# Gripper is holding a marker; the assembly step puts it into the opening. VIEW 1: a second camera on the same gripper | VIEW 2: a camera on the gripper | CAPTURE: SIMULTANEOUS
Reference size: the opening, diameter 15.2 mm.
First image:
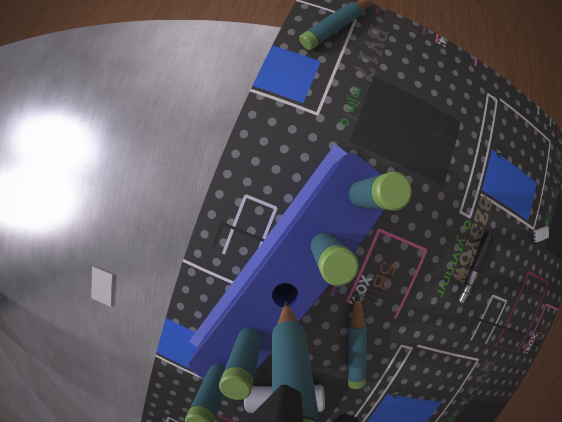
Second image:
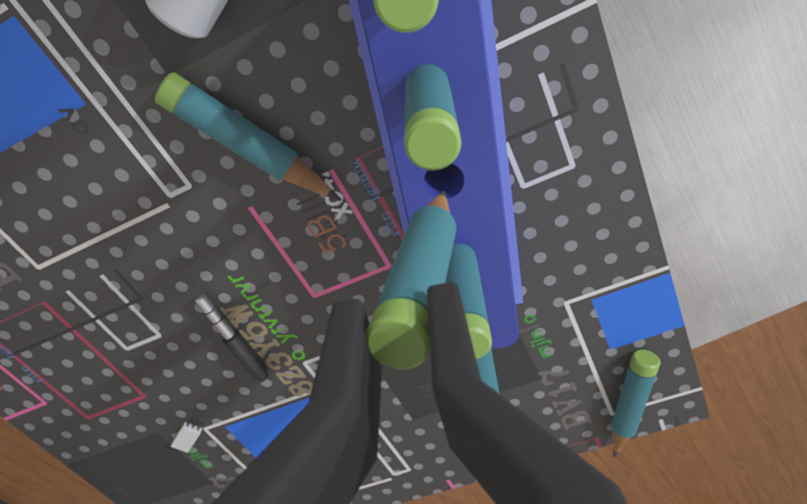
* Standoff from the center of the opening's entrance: 9.4 mm
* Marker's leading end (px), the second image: (442, 193)
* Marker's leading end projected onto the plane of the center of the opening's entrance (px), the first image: (286, 296)
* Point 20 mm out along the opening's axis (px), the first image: (284, 308)
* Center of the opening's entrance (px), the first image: (285, 295)

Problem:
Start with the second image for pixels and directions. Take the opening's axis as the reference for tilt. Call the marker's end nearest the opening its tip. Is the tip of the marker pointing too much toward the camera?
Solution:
No
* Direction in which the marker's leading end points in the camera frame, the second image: [0.18, -0.47, 0.86]
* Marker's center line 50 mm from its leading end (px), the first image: (291, 367)

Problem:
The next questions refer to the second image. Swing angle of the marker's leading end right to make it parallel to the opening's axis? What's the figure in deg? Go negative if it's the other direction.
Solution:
-9

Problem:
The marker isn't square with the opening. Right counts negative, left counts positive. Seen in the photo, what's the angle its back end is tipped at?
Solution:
9°
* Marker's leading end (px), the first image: (286, 302)
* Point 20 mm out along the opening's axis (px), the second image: (447, 207)
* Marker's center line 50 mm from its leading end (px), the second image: (422, 261)
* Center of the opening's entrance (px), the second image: (444, 181)
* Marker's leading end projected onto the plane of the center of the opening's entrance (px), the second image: (441, 181)

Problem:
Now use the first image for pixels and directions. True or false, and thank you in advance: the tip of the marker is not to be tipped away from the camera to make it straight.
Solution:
False

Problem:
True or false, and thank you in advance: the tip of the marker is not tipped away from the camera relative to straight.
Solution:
True
